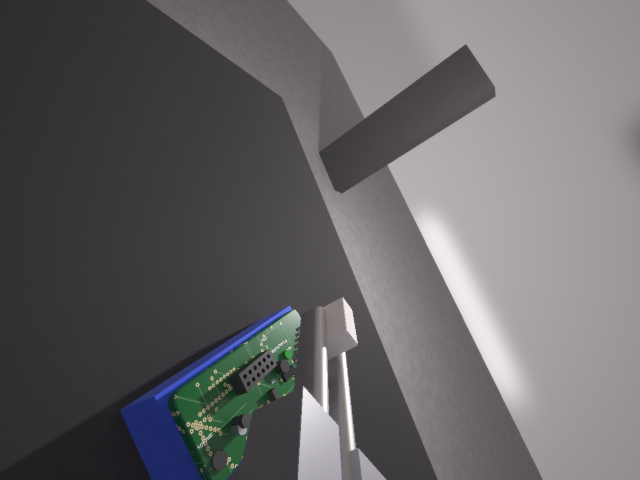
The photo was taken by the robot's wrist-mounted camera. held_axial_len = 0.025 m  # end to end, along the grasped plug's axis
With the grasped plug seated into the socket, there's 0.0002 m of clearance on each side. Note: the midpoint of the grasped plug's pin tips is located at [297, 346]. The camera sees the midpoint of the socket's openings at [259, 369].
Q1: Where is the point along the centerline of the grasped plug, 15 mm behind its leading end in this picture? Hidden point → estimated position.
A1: [328, 330]
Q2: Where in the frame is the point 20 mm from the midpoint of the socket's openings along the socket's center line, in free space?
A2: [291, 357]
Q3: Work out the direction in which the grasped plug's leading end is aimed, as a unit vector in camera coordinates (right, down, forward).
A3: [-0.84, 0.50, 0.20]
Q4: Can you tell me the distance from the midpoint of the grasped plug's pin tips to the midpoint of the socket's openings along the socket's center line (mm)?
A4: 26.6
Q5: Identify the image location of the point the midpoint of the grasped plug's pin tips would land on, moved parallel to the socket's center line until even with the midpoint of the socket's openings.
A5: [253, 363]
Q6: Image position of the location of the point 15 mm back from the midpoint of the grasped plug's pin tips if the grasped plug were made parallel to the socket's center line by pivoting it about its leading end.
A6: [325, 335]
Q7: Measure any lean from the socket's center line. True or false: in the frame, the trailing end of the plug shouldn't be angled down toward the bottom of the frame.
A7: False
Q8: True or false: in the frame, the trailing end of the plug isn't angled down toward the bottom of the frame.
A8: True
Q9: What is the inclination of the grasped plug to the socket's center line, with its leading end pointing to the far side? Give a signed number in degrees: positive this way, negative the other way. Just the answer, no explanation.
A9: -13.9
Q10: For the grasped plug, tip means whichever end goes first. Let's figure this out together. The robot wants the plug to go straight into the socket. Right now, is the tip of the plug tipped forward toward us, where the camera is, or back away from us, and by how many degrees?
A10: Forward toward us, 13.9 degrees.
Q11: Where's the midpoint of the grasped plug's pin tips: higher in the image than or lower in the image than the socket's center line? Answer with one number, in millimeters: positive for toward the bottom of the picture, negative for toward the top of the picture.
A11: -3.2
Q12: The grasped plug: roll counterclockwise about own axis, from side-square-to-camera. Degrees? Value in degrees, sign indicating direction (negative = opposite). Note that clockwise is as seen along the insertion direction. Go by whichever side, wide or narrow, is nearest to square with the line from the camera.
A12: +34.4
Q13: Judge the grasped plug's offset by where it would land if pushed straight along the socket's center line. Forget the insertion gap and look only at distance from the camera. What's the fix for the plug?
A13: Move it away from the camera.
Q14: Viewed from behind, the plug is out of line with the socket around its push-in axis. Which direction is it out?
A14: Counterclockwise
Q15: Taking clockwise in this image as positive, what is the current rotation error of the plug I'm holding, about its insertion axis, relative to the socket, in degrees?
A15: -23.6°
